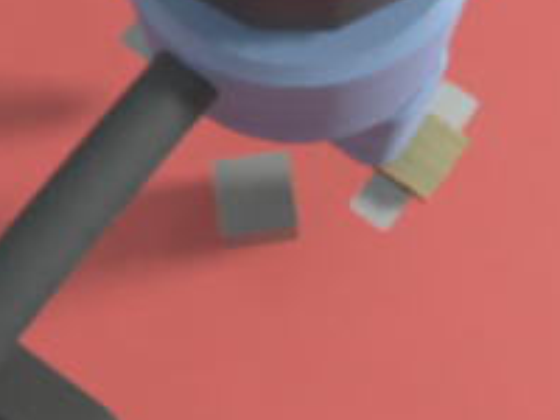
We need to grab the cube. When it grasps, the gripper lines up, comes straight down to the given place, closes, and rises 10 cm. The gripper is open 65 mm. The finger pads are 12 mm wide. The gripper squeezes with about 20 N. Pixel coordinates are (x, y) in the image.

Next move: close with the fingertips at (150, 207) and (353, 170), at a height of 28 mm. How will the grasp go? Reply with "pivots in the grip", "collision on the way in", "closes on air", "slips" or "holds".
closes on air
